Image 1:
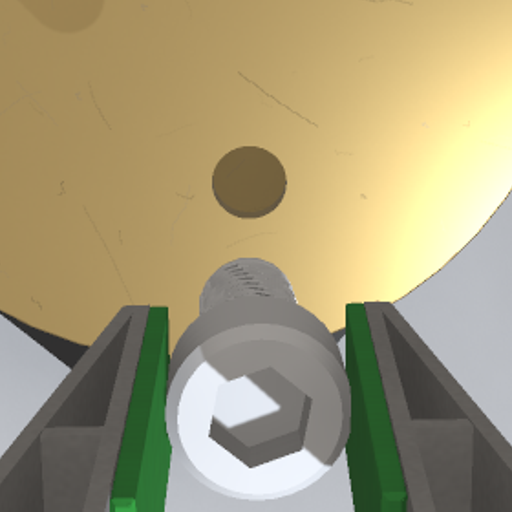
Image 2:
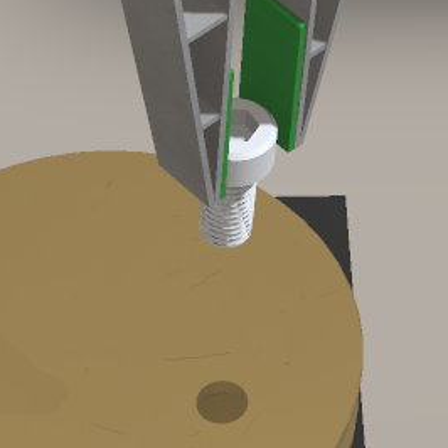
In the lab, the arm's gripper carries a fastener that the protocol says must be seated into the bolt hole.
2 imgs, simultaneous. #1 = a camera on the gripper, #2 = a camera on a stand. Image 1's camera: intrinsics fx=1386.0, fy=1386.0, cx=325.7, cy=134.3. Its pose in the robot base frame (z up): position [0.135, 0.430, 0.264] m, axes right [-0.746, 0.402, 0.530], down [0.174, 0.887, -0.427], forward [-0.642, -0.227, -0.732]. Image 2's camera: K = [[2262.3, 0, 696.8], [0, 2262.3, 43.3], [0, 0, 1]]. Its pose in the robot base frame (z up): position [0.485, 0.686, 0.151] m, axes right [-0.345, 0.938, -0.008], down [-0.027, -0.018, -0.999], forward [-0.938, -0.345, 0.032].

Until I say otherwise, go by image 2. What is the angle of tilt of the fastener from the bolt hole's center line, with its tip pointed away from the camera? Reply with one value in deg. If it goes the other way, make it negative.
-1.5
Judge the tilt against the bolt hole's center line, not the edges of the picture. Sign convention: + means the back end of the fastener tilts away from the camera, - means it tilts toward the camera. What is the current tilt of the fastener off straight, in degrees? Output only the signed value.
+1.5
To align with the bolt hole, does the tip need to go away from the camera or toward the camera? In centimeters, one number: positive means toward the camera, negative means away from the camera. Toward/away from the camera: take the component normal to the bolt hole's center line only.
0.10
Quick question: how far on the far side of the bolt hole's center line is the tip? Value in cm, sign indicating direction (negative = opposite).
0.10
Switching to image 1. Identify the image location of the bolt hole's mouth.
(249, 182)
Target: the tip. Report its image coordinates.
(247, 302)
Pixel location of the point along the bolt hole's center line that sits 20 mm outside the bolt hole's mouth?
(249, 212)
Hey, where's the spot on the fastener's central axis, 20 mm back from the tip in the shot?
(254, 361)
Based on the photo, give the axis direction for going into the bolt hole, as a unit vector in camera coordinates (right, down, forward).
[-0.05, -0.20, 0.98]
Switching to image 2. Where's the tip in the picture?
(225, 229)
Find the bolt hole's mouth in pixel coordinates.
(222, 402)
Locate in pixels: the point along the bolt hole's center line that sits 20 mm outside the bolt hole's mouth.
(224, 355)
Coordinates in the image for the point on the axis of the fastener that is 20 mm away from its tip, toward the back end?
(230, 171)
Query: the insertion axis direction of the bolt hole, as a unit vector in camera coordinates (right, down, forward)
[-0.18, 0.68, 0.71]
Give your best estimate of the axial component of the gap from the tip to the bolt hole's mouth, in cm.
6.81
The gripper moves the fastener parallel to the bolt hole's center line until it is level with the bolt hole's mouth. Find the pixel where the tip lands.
(218, 398)
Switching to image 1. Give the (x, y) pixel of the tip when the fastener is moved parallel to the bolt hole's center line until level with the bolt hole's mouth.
(249, 174)
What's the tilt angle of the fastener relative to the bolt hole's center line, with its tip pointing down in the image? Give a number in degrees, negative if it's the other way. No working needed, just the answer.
0.0
